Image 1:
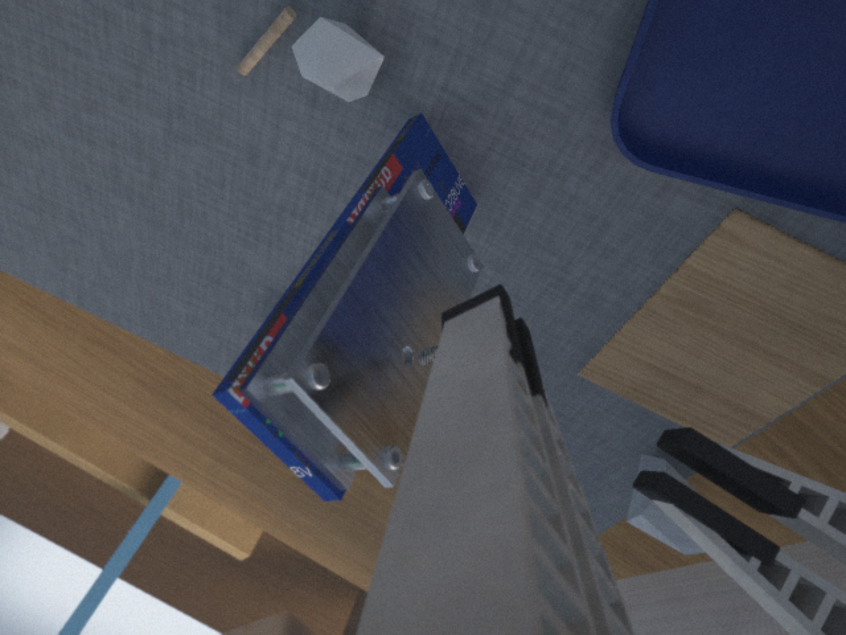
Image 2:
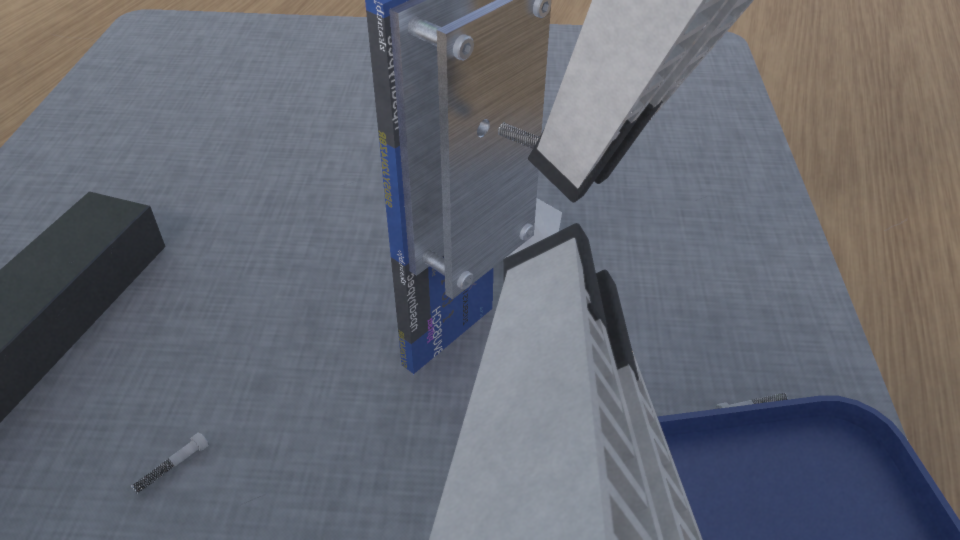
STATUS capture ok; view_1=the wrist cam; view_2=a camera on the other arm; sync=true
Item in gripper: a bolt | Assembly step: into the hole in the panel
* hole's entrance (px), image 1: x=408, y=356
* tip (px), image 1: x=422, y=358
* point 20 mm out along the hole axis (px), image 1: x=464, y=344
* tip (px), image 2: x=501, y=128
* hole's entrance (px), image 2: x=483, y=128
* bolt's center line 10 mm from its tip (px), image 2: x=531, y=141
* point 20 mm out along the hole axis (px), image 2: x=537, y=155
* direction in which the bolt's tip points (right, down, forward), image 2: [-0.84, -0.42, 0.35]
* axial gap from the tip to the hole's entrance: 6.6 mm
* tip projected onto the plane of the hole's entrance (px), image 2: x=483, y=120
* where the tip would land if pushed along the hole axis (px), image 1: x=404, y=362
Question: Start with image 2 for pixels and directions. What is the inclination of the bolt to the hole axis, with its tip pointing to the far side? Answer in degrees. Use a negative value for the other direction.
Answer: -8
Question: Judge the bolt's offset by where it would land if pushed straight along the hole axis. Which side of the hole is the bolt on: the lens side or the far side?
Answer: the lens side
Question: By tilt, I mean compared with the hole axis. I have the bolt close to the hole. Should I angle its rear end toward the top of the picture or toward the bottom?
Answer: Bottom
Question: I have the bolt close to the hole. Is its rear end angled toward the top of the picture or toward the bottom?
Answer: Top
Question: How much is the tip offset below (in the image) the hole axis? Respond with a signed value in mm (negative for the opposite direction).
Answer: -2.2
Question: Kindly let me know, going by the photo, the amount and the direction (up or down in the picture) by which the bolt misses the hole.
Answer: Up, 2.2 mm
